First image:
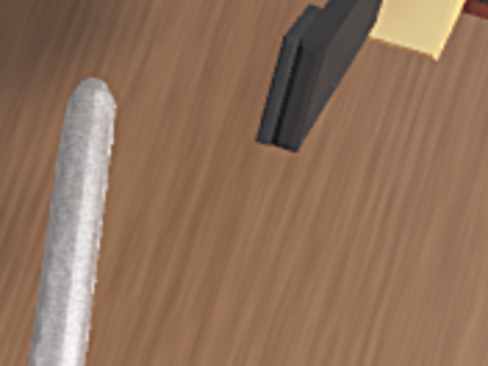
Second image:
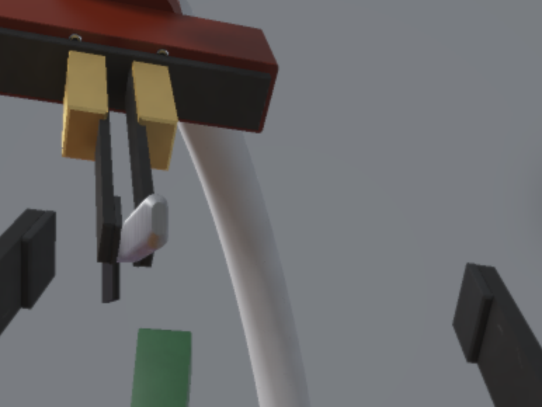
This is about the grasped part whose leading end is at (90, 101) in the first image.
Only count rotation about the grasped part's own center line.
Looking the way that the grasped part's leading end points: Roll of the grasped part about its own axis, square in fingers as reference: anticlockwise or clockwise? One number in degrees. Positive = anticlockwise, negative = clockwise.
-5

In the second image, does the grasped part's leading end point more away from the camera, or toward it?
toward

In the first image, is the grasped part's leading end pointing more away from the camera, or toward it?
away

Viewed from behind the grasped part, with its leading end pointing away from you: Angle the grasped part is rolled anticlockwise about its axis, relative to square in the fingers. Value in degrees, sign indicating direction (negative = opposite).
-5

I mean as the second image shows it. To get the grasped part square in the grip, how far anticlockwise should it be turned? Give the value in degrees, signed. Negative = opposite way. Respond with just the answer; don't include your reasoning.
-5
